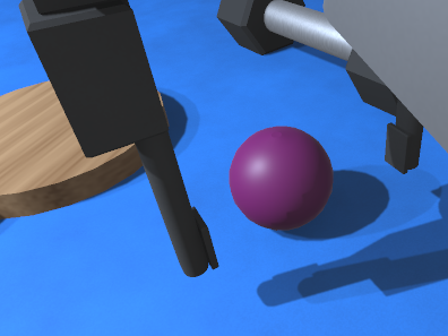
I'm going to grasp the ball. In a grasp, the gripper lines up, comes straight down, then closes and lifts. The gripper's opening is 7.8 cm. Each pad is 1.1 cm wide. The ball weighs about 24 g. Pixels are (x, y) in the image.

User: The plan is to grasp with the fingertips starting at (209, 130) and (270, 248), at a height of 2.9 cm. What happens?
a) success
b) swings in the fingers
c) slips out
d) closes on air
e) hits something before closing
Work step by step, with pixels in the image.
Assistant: Way in: clear.
The fingers overlap it by 0.9 cm from their tips.
They meet a corner or a slope.
That's too steep for friction to hold.
Answer: c
